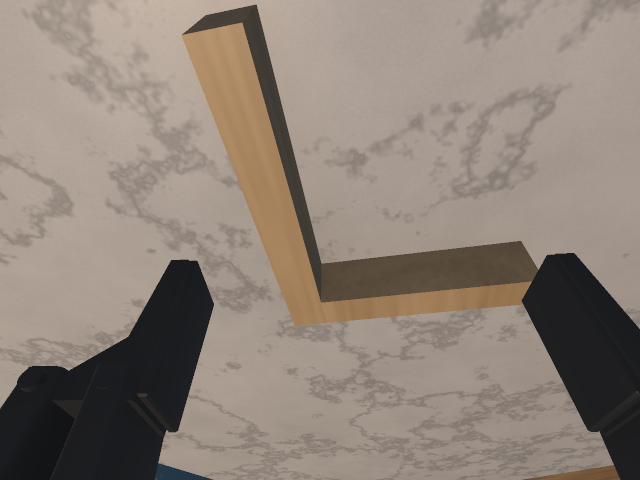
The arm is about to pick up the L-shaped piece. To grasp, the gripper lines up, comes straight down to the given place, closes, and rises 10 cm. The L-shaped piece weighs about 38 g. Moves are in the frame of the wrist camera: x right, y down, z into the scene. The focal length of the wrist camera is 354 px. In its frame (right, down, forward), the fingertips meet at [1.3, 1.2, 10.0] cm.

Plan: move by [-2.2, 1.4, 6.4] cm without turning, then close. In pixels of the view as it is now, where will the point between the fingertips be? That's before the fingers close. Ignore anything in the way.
[300, 295]

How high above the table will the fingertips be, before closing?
0.7 cm

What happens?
A finger hits the L-shaped piece on the way in.

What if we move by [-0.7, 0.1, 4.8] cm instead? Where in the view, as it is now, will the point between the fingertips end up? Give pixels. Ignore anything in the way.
[334, 269]

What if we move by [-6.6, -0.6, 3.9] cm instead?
[185, 253]

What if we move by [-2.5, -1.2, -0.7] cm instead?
[276, 239]

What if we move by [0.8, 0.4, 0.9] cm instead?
[389, 290]

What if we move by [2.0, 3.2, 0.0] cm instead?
[437, 394]

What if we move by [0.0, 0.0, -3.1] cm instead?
[388, 298]

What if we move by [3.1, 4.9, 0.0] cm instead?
[478, 454]
